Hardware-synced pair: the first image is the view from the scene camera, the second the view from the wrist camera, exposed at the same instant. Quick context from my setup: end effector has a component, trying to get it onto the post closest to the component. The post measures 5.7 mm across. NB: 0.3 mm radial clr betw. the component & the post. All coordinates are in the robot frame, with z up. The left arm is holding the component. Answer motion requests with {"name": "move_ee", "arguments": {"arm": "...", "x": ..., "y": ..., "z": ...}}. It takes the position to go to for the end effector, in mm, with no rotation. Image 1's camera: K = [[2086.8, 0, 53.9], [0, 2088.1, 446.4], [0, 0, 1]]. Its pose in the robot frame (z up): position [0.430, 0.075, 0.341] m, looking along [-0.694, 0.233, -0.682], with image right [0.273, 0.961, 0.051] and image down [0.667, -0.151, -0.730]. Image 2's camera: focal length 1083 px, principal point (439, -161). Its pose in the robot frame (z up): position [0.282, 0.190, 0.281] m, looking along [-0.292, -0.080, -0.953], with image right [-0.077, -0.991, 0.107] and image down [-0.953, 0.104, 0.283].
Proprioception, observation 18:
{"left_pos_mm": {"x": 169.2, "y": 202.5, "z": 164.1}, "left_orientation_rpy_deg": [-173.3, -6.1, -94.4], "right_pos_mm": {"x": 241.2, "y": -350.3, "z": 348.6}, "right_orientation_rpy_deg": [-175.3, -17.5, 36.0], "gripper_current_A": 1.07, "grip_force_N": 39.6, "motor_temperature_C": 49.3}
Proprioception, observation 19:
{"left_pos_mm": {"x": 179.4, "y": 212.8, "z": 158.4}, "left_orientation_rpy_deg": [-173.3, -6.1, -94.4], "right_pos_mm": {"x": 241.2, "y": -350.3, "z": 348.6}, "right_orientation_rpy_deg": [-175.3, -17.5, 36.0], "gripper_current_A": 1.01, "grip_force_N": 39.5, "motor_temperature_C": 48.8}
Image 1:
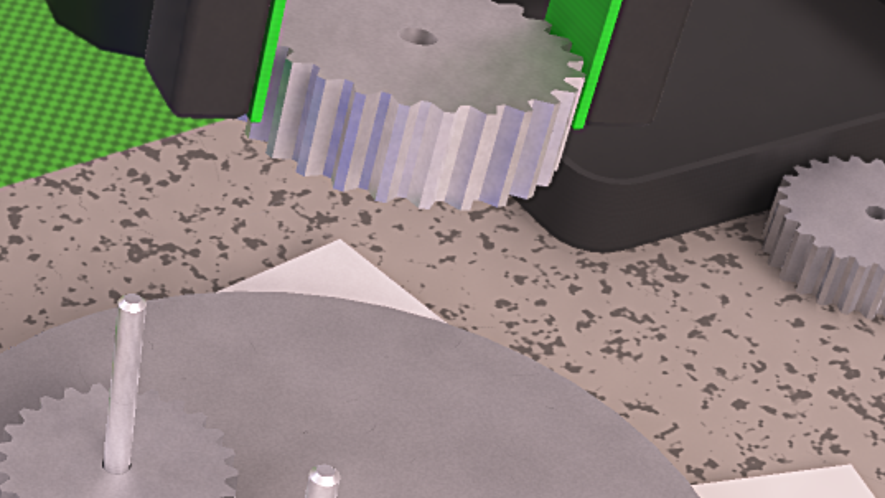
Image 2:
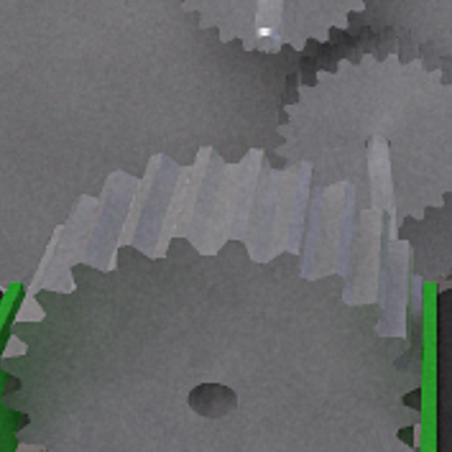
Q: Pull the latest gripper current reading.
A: 1.01 A
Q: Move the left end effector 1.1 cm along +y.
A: {"name": "move_ee", "arguments": {"arm": "left", "x": 179.4, "y": 223.8, "z": 158.4}}
